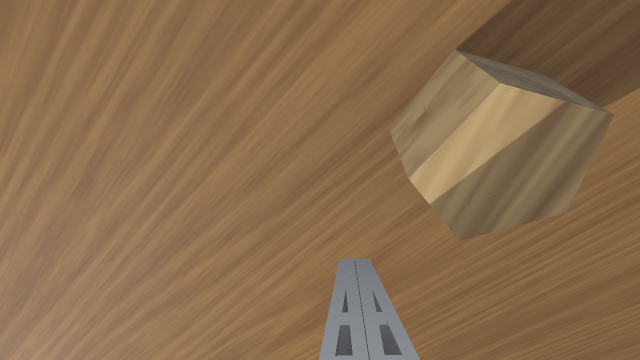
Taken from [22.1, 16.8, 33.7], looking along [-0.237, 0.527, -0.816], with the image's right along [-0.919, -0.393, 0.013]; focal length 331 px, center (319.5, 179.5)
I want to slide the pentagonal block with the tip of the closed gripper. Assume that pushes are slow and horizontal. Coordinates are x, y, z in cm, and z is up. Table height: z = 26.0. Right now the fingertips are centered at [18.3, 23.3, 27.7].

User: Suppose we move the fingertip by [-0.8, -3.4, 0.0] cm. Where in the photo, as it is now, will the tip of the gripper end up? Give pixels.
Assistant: [450, 195]

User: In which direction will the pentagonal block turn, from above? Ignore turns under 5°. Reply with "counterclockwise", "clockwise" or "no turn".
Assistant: no turn
